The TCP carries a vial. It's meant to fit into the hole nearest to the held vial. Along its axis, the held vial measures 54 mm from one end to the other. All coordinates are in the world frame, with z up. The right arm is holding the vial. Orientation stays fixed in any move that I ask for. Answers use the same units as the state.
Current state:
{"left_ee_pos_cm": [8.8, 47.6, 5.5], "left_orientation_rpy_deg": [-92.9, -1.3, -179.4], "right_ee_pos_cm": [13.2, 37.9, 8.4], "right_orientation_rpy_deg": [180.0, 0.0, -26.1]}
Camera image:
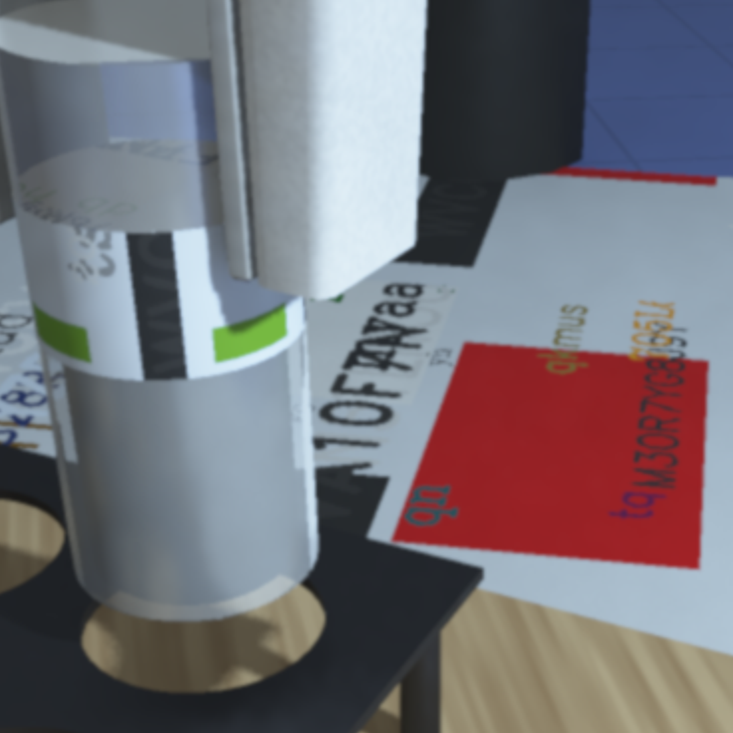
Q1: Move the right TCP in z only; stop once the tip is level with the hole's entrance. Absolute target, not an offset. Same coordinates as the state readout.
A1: [13.2, 37.9, 7.7]
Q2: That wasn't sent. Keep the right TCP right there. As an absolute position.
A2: [13.2, 37.9, 8.4]
